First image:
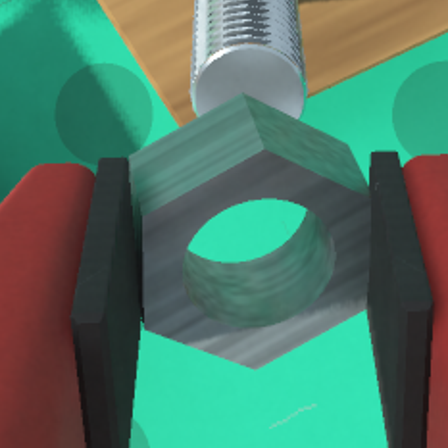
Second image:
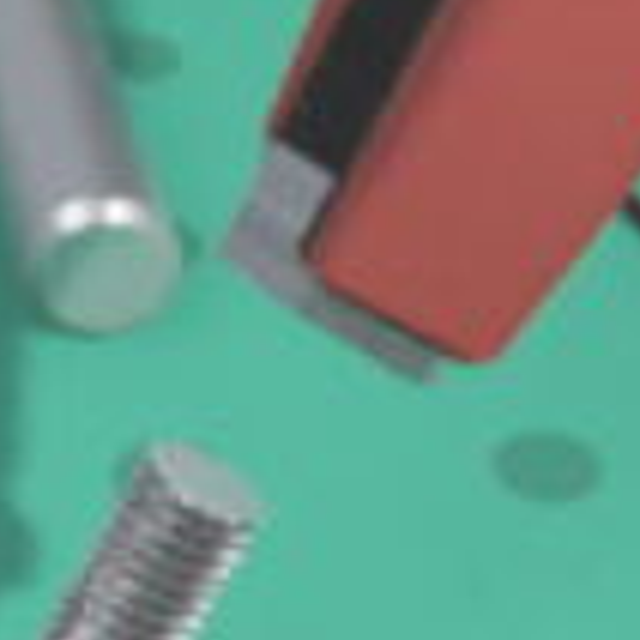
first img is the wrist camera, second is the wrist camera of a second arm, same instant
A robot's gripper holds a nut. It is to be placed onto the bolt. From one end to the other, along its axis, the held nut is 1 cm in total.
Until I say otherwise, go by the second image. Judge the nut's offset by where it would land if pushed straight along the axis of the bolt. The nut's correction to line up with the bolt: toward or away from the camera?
Away

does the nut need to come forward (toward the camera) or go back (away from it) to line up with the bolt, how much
back, 0.8 mm

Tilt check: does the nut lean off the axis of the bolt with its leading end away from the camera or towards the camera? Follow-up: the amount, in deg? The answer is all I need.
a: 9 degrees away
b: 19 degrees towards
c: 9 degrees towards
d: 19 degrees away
c

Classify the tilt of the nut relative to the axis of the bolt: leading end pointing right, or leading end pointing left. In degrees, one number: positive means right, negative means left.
2

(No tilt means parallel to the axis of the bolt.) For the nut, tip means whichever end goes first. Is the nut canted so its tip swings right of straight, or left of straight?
Right

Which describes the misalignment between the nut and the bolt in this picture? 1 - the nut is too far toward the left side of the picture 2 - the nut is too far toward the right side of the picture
2

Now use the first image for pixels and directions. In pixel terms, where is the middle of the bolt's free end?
[249, 98]

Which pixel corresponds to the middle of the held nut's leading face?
[238, 202]

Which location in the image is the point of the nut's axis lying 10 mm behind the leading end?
[259, 264]

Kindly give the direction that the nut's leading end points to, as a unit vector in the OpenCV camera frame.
[-0.27, -0.54, 0.80]

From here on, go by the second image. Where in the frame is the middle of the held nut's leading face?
[329, 323]

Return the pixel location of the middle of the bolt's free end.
[210, 479]

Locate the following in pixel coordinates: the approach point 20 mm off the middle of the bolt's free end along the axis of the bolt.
[326, 286]

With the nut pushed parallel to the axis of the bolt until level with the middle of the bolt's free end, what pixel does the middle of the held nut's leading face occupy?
[226, 493]

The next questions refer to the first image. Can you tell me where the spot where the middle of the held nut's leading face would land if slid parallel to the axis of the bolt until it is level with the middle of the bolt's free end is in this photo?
[237, 111]
